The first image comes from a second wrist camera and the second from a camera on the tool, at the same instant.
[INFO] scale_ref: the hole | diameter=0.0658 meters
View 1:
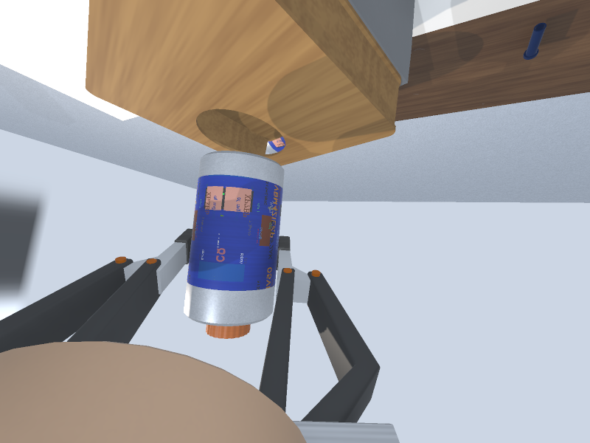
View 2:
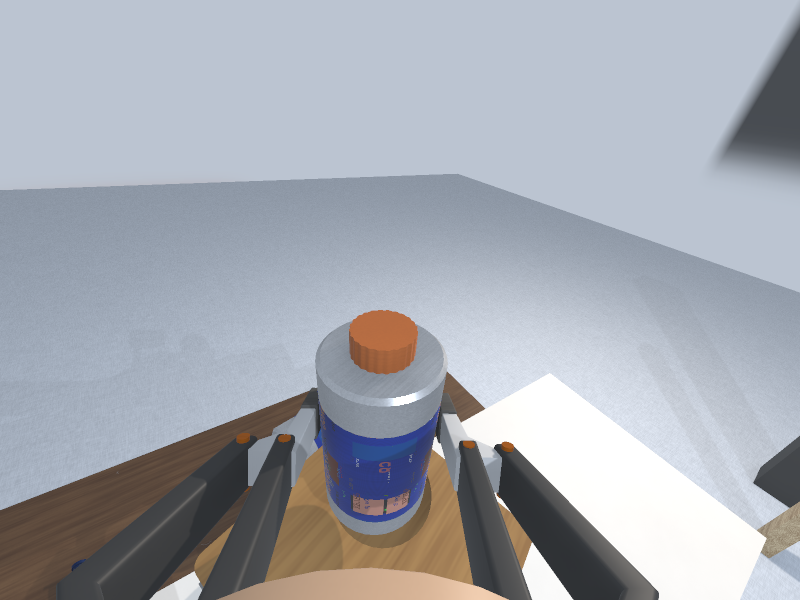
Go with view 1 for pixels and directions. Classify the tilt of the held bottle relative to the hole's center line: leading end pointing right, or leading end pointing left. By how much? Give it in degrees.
left, 6°
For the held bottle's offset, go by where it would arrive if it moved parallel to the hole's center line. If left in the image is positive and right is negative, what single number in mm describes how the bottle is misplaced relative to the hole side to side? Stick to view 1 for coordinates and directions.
-5.2 mm
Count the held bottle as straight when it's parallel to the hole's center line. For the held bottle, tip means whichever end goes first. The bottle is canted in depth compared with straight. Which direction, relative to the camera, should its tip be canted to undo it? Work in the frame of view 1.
Away from the camera
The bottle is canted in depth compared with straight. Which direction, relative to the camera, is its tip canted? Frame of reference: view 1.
Toward the camera
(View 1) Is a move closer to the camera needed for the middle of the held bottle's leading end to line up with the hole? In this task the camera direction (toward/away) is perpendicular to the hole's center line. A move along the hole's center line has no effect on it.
no
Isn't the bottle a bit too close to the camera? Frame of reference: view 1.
Yes
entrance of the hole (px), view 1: (242, 136)
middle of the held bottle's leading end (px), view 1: (244, 164)
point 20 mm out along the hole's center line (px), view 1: (237, 162)
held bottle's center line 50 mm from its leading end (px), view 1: (237, 236)
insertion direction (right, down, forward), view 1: [0.17, -0.97, 0.15]
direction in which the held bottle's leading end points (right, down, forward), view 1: [0.08, -0.99, 0.07]
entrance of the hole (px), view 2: (382, 488)
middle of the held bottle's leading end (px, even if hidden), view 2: (375, 482)
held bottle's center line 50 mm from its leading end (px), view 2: (378, 427)
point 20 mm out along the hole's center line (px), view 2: (386, 473)
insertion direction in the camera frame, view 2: [-0.17, 0.81, 0.57]
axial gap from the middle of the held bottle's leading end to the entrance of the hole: 23.9 mm
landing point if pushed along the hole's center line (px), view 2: (371, 500)
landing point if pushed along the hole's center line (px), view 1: (250, 133)
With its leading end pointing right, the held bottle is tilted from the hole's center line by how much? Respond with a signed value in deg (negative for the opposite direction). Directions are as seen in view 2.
6
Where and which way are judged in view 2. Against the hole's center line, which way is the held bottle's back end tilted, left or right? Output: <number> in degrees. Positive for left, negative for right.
6
